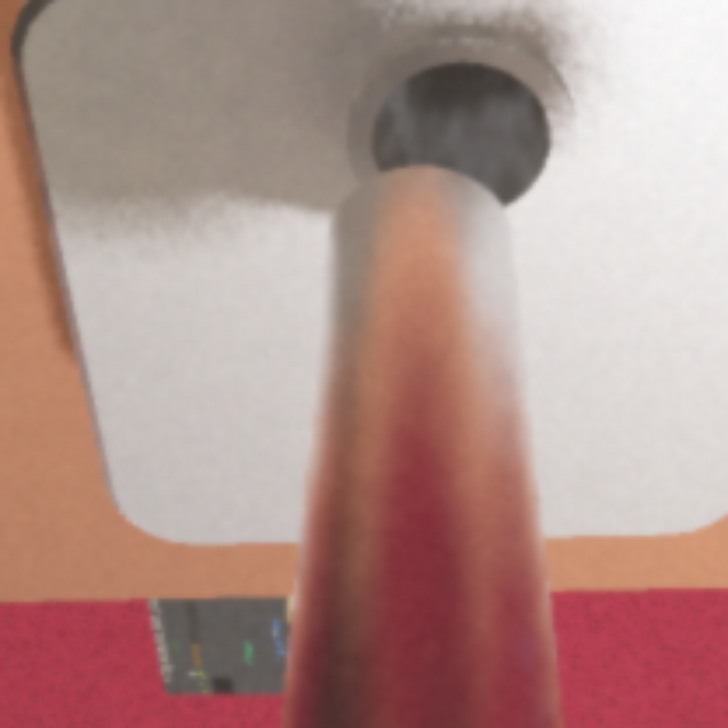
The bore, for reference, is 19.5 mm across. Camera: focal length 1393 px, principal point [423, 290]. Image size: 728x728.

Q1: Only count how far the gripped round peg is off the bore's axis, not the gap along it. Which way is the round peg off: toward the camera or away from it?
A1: Away from the camera, 4 mm.

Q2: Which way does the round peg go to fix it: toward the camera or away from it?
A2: Toward the camera, 4 mm.

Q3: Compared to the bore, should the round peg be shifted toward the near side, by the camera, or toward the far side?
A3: Toward the near side, 4 mm.

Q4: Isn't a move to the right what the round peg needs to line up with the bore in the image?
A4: Yes

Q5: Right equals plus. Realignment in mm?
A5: 5 mm

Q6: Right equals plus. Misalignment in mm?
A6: -5 mm
